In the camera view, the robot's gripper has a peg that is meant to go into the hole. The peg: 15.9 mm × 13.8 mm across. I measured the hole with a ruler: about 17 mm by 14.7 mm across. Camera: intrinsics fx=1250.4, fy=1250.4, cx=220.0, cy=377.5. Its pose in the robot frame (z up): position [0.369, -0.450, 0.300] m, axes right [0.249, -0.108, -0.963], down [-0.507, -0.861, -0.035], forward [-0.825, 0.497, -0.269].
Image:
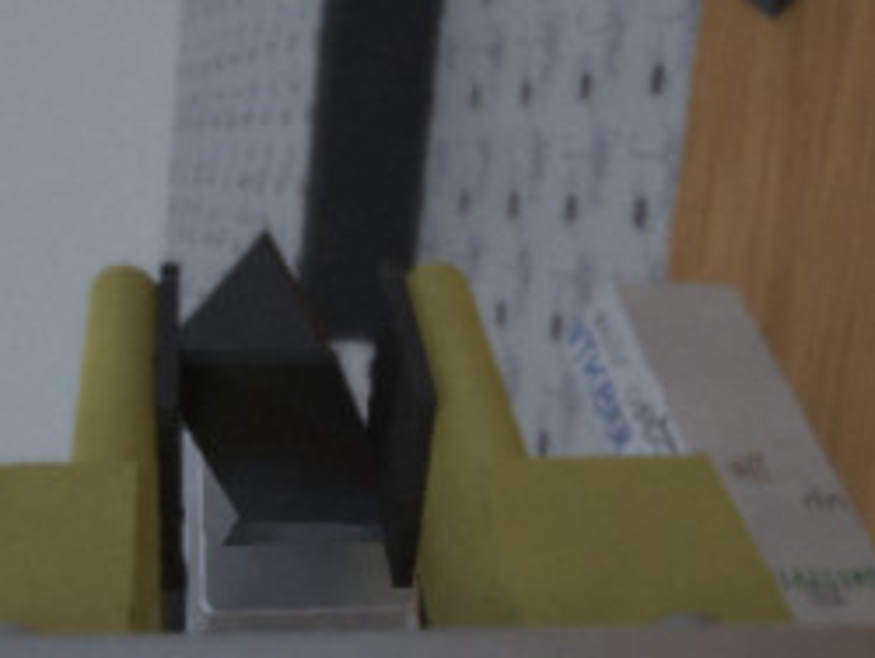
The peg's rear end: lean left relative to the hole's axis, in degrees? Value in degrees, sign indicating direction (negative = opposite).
18
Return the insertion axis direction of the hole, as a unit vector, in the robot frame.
[-0.97, 0.02, -0.24]
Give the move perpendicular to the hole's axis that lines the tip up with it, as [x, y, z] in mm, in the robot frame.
[-0.5, 0.4, 2.0]
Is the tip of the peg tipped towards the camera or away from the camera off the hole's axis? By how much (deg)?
Towards, 1°
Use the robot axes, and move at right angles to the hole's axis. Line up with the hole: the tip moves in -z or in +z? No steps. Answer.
+z
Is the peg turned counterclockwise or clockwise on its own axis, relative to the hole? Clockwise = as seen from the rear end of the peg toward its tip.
Clockwise
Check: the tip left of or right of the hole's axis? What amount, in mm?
Right, 2 mm
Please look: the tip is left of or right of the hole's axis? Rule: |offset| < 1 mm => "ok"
Right
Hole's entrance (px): (303, 498)
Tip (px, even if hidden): (327, 484)
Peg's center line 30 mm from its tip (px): (247, 309)
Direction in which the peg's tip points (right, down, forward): [0.28, 0.53, 0.80]
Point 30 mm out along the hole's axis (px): (330, 349)
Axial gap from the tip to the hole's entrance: 4 mm
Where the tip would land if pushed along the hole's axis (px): (324, 499)
